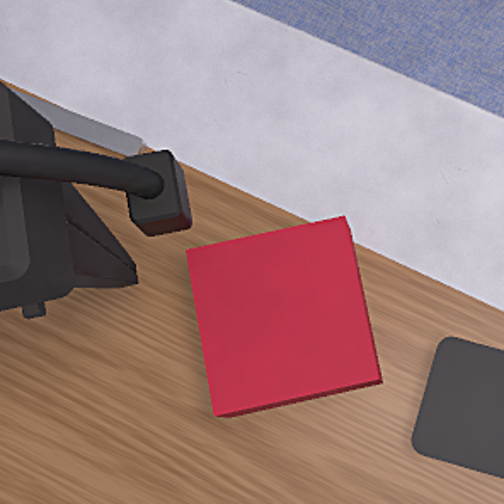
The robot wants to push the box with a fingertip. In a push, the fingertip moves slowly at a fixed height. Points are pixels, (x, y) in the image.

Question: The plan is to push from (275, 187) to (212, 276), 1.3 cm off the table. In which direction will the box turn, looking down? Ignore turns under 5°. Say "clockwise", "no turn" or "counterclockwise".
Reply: counterclockwise
